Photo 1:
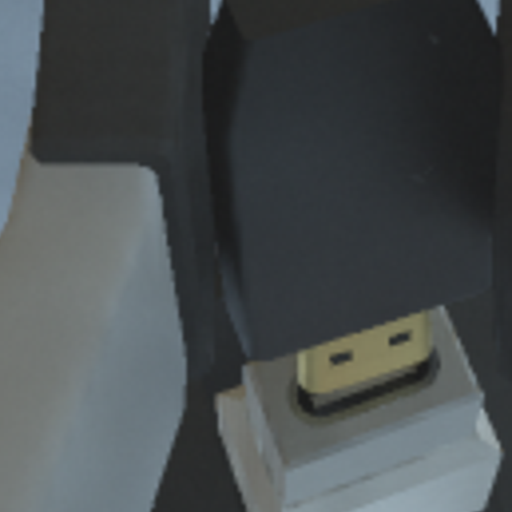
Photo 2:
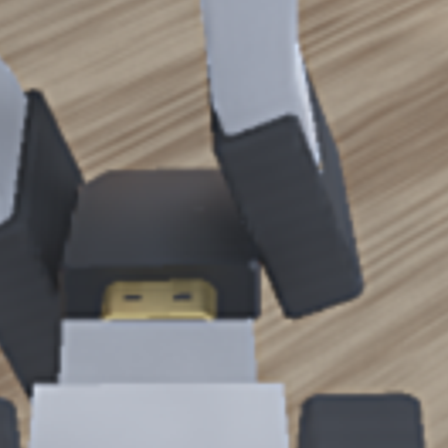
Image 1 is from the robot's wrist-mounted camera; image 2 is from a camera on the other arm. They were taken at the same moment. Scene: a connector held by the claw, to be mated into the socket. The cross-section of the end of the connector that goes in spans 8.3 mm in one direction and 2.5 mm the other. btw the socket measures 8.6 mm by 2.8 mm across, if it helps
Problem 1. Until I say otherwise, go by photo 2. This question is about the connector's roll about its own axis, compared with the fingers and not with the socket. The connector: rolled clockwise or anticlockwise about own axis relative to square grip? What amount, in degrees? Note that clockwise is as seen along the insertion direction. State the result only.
Anticlockwise, 20.4°
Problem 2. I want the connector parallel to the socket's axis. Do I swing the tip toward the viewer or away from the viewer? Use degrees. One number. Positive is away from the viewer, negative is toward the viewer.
14.8
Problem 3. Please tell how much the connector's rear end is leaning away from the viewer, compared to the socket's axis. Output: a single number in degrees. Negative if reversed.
14.8
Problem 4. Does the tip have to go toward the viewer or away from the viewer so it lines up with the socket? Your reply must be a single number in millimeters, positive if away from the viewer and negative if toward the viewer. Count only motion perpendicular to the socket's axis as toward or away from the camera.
0.0
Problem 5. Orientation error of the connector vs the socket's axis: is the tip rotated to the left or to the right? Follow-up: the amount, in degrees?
Left, 1.7°
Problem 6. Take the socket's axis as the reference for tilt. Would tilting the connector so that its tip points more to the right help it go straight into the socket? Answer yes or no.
yes
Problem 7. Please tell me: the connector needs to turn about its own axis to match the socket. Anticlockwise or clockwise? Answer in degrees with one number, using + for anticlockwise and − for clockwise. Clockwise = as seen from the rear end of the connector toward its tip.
1.6
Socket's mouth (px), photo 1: (363, 379)
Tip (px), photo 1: (365, 362)
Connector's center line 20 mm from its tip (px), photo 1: (353, 151)
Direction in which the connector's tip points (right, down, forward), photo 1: [0.07, 0.70, 0.71]
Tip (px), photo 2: (157, 331)
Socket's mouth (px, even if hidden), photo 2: (158, 358)
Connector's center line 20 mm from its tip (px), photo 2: (163, 238)
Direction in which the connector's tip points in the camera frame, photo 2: [-0.04, 0.45, -0.89]
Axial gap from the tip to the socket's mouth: 3.1 mm
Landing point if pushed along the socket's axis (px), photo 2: (157, 358)
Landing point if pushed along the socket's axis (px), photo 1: (363, 379)
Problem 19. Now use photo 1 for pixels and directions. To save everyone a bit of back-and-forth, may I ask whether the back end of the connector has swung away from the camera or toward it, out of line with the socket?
Away
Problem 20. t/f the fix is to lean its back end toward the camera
true
